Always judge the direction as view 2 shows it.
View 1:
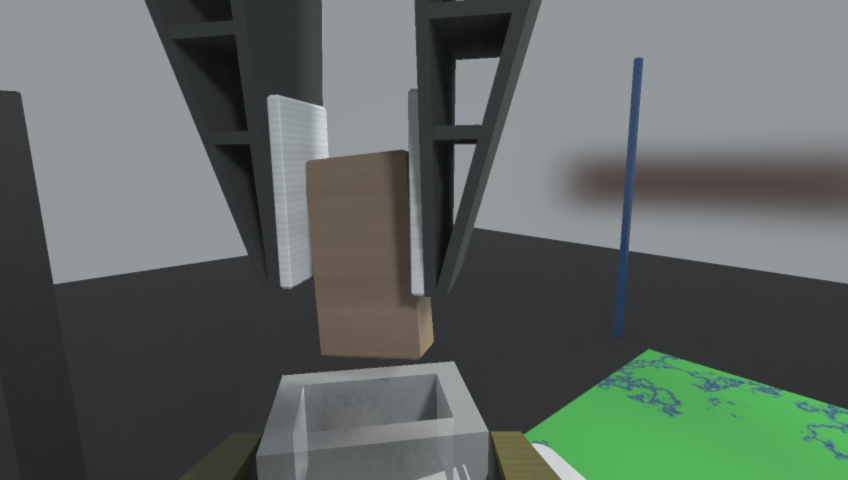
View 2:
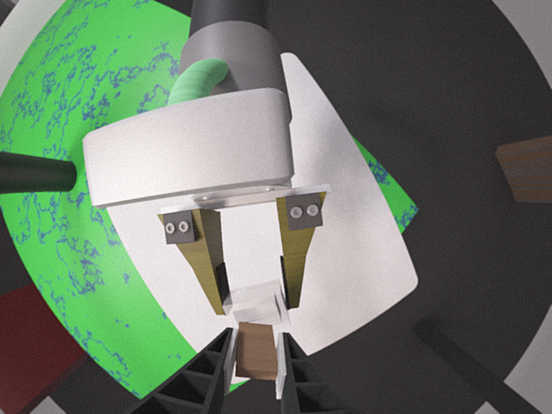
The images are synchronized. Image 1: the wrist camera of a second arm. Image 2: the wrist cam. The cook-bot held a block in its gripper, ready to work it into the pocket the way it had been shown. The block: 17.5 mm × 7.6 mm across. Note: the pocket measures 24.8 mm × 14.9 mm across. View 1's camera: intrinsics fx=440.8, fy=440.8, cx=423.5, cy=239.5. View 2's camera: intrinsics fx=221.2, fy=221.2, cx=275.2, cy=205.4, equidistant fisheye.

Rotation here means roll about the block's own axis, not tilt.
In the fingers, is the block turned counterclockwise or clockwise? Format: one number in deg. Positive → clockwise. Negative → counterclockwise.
4.7
